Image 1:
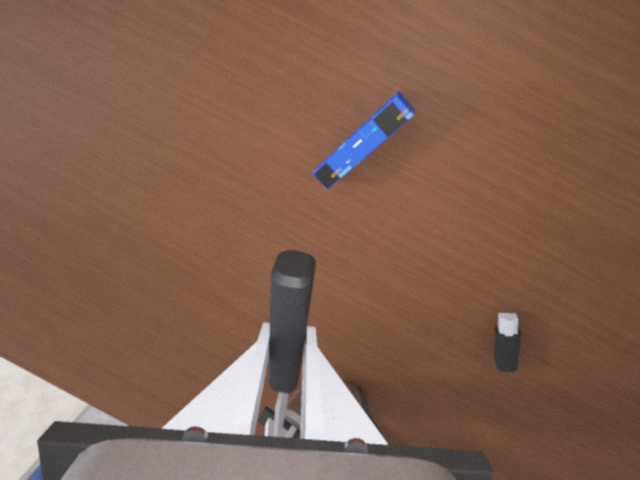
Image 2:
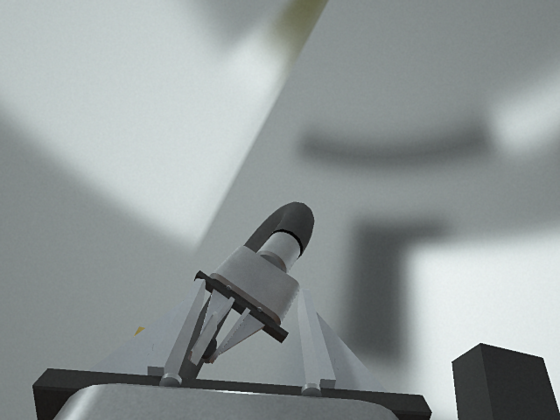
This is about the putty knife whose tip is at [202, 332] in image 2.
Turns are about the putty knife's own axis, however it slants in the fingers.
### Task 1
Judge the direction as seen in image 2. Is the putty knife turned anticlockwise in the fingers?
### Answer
Yes
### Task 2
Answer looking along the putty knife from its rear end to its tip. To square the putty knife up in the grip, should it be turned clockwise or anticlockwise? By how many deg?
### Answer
7.0° anticlockwise
